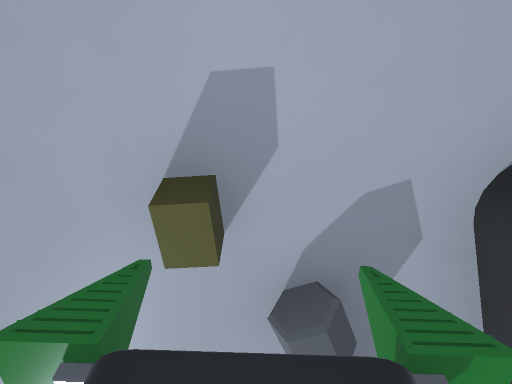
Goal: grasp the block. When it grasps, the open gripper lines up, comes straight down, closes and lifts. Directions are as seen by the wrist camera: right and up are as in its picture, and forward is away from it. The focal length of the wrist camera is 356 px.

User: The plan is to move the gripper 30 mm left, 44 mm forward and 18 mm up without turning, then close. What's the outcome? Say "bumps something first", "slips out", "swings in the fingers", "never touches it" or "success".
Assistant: success

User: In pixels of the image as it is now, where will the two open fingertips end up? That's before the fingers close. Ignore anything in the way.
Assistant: [120, 215] and [281, 220]
